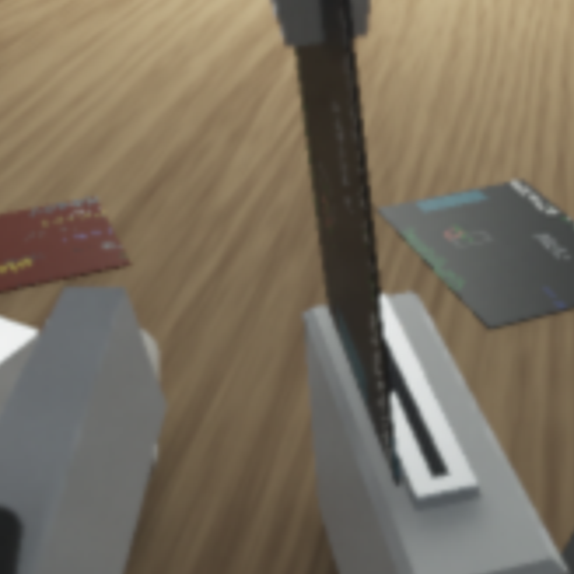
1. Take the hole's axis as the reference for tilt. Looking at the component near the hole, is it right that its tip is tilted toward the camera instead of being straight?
No
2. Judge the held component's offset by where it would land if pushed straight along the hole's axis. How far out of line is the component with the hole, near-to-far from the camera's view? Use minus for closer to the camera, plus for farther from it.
-3 mm
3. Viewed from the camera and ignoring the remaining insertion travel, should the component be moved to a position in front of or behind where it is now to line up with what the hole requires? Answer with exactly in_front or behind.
behind
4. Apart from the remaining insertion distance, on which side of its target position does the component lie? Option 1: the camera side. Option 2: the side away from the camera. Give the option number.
1
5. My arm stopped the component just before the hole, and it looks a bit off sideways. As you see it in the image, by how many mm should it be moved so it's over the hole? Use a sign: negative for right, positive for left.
-7 mm
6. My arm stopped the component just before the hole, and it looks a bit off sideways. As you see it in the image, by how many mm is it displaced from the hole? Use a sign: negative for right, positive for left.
+7 mm
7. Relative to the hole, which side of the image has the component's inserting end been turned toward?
Right
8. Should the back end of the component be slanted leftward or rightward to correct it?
It should be slanted rightward.
